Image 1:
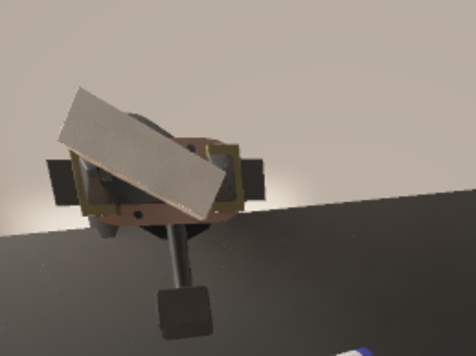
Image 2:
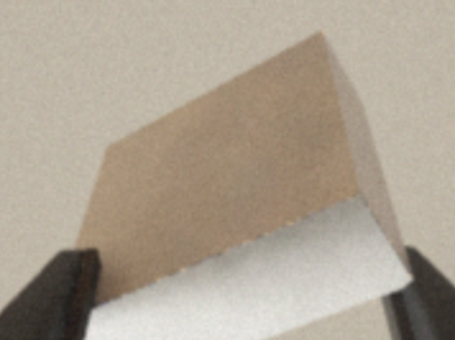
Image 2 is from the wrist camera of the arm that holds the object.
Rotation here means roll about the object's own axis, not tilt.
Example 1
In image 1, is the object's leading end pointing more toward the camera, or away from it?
toward
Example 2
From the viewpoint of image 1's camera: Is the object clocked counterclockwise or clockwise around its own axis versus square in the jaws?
clockwise
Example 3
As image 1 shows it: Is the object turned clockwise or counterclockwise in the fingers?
clockwise
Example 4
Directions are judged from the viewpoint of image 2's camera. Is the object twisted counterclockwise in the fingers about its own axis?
yes
